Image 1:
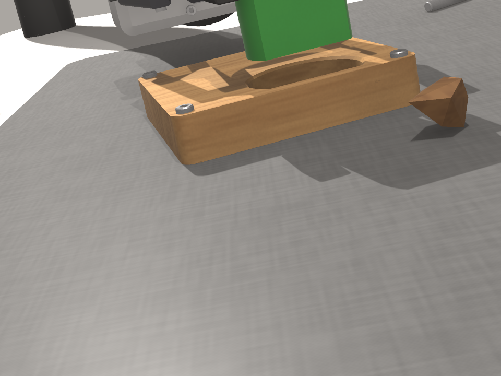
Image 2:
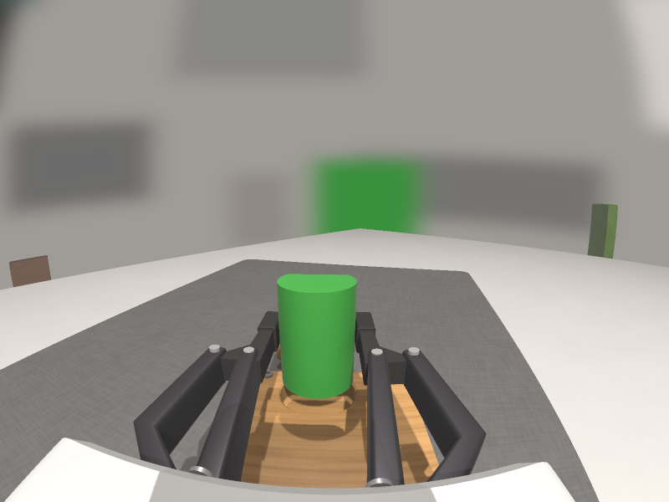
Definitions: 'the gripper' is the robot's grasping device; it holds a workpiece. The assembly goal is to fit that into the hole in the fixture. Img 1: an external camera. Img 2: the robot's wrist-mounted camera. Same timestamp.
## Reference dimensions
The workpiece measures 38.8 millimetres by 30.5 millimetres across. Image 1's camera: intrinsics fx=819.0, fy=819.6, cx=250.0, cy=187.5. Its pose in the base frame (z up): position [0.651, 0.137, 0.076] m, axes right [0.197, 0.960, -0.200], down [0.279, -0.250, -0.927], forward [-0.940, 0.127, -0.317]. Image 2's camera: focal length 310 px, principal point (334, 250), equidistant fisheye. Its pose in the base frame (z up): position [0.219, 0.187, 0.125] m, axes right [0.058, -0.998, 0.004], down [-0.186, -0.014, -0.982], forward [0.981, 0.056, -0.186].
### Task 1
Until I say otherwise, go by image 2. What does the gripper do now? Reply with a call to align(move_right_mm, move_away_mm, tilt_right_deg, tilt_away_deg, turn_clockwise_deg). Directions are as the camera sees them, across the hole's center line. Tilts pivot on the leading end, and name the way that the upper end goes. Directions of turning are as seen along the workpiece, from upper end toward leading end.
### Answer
align(-0.2, -0.2, 0, 0, 0)
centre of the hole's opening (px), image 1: (304, 71)
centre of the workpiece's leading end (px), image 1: (299, 46)
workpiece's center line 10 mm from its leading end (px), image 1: (293, 18)
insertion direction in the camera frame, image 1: [0.20, 0.93, 0.32]
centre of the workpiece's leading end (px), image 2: (317, 377)
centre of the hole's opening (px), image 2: (317, 391)
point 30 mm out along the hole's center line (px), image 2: (316, 345)
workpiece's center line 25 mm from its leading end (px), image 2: (317, 337)
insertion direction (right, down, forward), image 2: [0.00, 0.98, 0.19]
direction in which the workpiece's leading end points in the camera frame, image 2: [-0.01, 0.98, 0.19]
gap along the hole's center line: 9.4 mm
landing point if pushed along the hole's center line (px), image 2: (318, 391)
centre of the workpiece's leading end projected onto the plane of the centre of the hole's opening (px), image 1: (303, 71)
